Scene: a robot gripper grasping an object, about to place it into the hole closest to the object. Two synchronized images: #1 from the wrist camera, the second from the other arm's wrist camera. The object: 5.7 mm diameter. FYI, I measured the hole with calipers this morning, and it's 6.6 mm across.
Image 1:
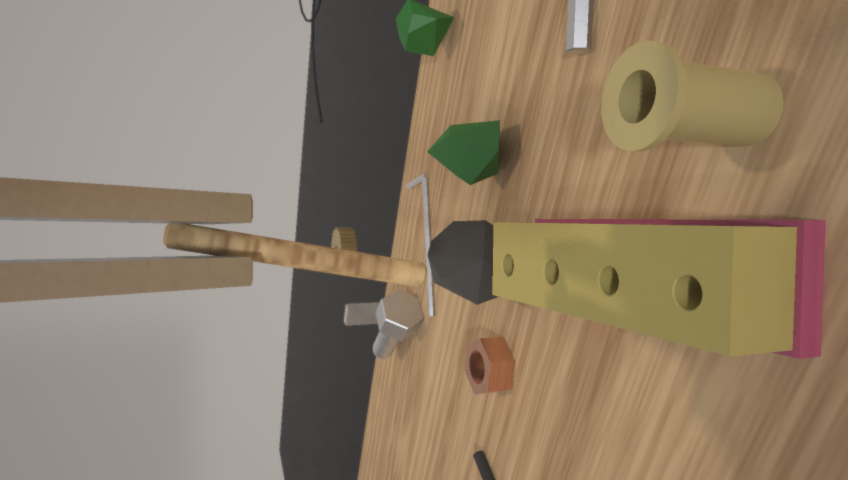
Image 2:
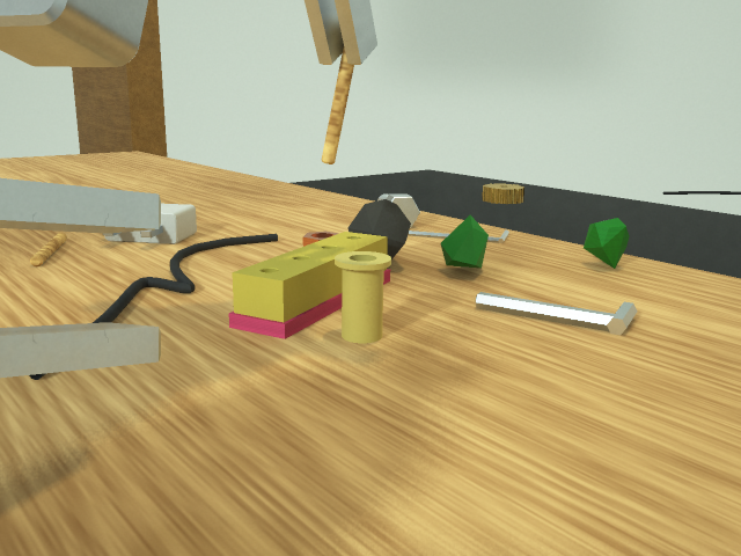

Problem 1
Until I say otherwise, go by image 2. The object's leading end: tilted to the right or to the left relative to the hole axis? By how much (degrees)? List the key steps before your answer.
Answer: Leading end at x=327, y=163
30 mm back along its center line: x=342, y=90
If it were straight, that would be at x=327, y=88
The difference has a component of 14.7 px to the right
At about 2.48 px/mm, that's 14.7 / 2.48 = 5.9 mm
Its tail end leans asin(5.9 / 30) = 11° that way, so its leading end points to the left
Final answer: Left, 11°
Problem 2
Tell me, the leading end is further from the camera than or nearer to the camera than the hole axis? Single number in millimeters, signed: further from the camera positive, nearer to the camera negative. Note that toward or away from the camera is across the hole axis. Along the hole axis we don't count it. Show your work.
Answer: Image 2: leading end at x=327, y=163, hole at x=329, y=246
Image 1: leading end at x=424, y=275, hole at x=550, y=271
Let g be the gap along the axis, d the offset away from image 2's camera, and s the offset to the right in image 2
s ≈ -0.7 mm
In image 2 it looks 34.6 mm out along the axis: 0.97 g + 0.23 d = 34.6
In image 1 it looks 0.1 mm across the axis (down is positive): 0.42 d - 0.91 s = 0.1
Solving: g = 36.0 mm, d = -1.3 mm
Final answer: -1.3
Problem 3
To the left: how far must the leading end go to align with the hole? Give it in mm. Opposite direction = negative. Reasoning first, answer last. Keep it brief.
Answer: Leading end at x=327, y=163, hole at x=329, y=246
Gap along the axis ≈ 35.8 mm
Pushed straight in, it lands at x=327, y=247
Its miss has a component of 1.6 px to the left
Scale that way ≈ 2.33 px/mm
Offset = 1.6 / 2.33 = 0.7 mm
Final answer: -0.7
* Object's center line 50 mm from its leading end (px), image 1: x=200, y=239
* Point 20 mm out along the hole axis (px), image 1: x=482, y=273
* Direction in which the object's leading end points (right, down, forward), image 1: [0.95, 0.17, 0.26]
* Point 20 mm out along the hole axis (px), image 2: x=329, y=200
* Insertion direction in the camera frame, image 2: [-0.01, 0.96, 0.27]
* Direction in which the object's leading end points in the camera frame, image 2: [-0.21, 0.95, 0.24]
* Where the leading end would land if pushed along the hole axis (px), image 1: x=553, y=272
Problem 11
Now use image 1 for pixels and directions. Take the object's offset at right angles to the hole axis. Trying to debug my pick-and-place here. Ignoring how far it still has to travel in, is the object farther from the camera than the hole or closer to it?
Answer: Closer
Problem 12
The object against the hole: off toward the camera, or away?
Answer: toward the camera
